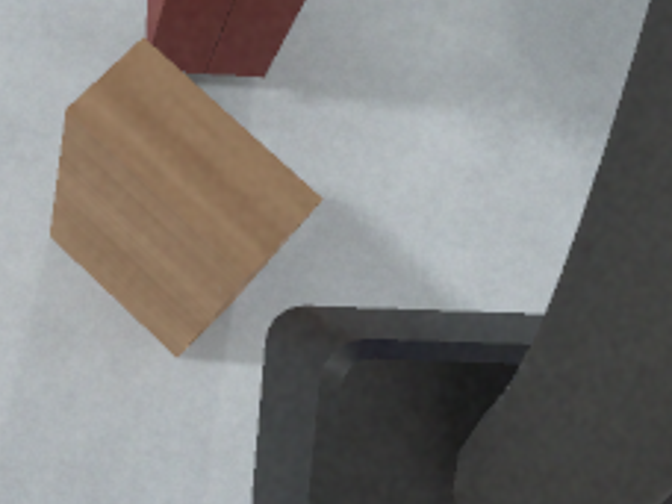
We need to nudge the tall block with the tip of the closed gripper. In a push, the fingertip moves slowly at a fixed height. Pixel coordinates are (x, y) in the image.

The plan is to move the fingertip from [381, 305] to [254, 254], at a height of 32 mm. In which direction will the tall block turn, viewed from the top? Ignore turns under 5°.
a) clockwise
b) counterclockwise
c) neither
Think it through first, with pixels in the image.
In the image, it goes mostly left.
The center of mass is at [162, 221].
The push's line passes through the center of mass.
Pushing left, through the center of mass, slides it with almost no turn.
Answer: c
